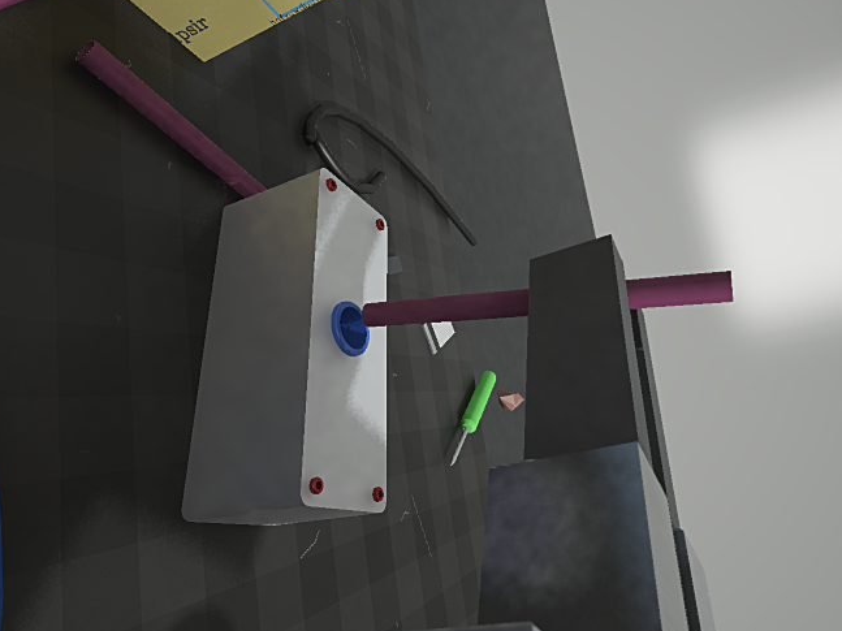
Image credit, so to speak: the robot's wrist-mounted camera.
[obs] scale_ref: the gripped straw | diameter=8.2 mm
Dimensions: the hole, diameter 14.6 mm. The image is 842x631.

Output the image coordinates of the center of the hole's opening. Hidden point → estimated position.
(353,327)

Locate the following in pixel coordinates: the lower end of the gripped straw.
(368,315)

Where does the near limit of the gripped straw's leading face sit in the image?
(361,316)

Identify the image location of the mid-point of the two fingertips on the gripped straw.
(588,285)

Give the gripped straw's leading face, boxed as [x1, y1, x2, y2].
[361, 303, 375, 327]

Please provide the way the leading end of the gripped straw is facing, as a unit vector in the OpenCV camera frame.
[-0.91, 0.07, 0.40]

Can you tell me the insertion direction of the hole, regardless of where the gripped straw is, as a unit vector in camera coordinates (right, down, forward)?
[-0.90, 0.23, 0.37]

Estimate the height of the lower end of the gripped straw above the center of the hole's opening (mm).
3.7

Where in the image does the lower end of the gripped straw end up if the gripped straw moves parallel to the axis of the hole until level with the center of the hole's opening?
(359,317)

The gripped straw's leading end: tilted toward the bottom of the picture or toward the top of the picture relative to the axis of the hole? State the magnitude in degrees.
9° up

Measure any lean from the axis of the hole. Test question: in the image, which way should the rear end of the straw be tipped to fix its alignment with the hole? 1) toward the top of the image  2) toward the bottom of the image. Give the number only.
1

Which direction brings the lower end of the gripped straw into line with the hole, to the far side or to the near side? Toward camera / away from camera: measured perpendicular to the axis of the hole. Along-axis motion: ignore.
near side

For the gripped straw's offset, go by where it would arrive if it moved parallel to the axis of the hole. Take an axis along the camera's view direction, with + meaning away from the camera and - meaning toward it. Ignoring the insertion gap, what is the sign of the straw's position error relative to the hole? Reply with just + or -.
+

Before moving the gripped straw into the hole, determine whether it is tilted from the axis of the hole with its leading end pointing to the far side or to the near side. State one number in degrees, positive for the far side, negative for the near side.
3

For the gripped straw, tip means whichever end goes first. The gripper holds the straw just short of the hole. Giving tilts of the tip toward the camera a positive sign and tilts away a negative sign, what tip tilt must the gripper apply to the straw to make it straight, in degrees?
+3°

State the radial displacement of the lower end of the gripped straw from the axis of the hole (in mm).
5.9
